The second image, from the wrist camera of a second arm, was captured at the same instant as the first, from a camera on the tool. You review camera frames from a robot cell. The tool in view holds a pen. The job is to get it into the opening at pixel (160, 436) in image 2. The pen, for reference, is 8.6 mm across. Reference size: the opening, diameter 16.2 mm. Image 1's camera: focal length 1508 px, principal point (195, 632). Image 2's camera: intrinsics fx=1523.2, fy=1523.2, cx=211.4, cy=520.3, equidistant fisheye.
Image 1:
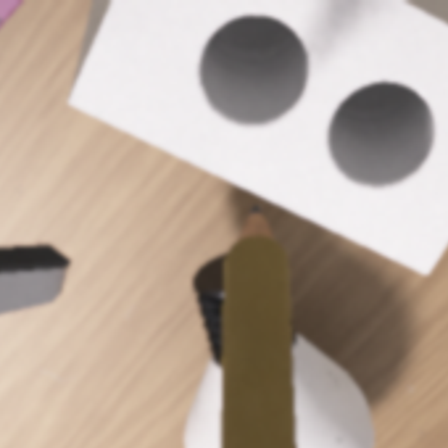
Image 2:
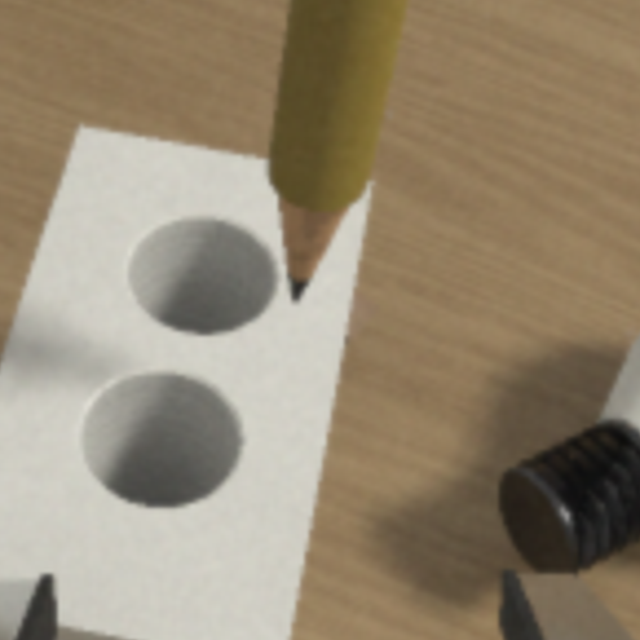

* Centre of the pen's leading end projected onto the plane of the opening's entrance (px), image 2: (275, 410)
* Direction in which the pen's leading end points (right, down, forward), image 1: [0.03, -0.65, 0.76]
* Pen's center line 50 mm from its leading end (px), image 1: (257, 393)
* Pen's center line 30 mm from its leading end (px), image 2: (336, 68)
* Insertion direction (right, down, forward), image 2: [-0.06, 0.48, 0.88]
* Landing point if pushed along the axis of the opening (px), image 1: (255, 152)
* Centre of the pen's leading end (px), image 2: (295, 298)
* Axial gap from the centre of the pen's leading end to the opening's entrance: 19.2 mm
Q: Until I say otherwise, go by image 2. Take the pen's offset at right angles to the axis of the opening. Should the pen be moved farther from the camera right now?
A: No
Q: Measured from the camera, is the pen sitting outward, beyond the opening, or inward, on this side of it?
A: Outward
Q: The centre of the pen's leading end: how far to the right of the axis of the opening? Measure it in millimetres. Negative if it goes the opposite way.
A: +11.3
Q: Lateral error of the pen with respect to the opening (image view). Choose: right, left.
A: Right
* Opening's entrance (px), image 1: (254, 71)
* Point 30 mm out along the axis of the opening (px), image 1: (255, 155)
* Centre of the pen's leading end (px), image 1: (256, 207)
